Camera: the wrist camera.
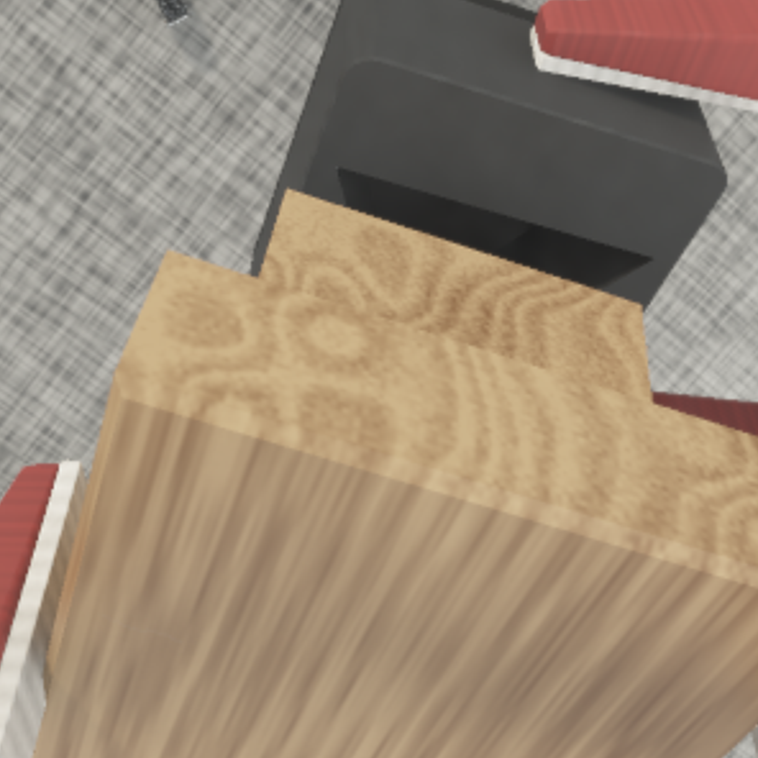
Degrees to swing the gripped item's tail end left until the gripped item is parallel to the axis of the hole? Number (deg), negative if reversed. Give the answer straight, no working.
-5
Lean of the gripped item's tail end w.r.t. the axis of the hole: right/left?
Left
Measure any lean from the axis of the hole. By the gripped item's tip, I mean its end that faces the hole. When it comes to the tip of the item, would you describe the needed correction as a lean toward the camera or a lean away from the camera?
Toward
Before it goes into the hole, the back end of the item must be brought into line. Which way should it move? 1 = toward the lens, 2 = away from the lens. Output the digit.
2
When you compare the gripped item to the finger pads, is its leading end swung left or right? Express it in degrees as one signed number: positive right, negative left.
+5
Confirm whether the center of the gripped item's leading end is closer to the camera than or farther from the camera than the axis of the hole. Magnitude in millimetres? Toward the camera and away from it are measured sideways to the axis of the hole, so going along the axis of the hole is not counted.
5.5 mm closer
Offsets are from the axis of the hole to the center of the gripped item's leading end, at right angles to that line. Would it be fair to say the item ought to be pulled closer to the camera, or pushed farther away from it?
pushed
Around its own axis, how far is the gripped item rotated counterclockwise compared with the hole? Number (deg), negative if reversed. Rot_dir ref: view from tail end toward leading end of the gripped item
+1
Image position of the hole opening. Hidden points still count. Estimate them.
(463, 285)
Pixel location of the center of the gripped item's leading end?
(431, 323)
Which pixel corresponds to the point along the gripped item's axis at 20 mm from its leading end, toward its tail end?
(417, 449)
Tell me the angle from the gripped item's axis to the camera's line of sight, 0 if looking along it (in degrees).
41
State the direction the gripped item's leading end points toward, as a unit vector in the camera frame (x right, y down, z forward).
[0.10, -0.61, 0.79]
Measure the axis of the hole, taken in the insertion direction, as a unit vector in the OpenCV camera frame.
[0.00, -0.64, 0.77]
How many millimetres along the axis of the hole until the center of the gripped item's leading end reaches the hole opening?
13.1 mm
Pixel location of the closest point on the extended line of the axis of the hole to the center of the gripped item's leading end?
(468, 355)
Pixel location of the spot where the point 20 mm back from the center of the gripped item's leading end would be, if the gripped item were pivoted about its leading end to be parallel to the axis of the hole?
(435, 453)
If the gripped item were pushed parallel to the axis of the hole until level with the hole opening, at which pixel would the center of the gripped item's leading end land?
(429, 253)
